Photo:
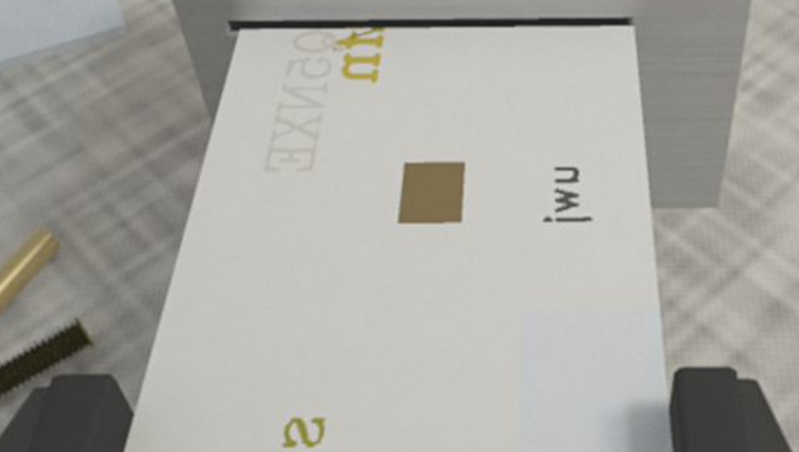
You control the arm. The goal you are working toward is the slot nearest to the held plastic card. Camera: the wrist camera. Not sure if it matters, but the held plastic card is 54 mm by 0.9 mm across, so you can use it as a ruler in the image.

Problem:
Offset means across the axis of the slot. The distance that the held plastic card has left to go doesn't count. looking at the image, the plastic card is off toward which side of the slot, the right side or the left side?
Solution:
the right side
